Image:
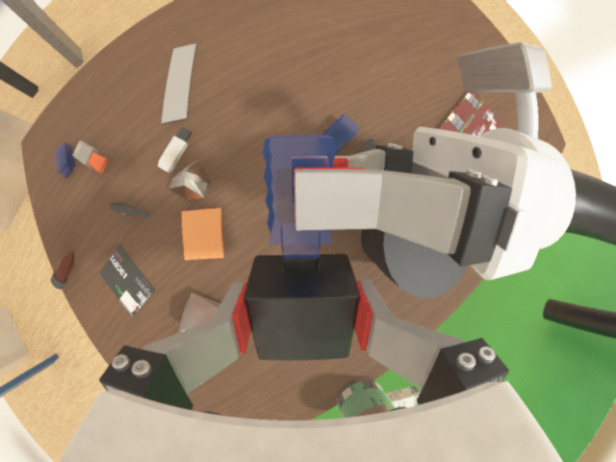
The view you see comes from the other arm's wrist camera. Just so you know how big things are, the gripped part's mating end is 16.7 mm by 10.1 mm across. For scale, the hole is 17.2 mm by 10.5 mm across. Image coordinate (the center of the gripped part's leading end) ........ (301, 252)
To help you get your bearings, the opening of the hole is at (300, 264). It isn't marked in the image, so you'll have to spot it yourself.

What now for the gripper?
It's lined up and straight, so slide it straight in.

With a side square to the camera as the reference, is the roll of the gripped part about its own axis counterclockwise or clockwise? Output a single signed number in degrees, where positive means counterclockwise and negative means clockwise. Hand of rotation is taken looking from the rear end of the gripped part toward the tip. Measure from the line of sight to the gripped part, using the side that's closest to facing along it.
-0.1
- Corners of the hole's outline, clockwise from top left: (283, 259), (318, 258), (320, 271), (281, 271)
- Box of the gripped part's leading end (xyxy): [282, 247, 319, 258]
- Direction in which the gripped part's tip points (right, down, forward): [0.00, 0.90, 0.44]
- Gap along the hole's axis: 6.6 mm
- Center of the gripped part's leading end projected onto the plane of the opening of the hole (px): (301, 264)
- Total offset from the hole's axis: 0.2 mm
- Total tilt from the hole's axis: 0.2°
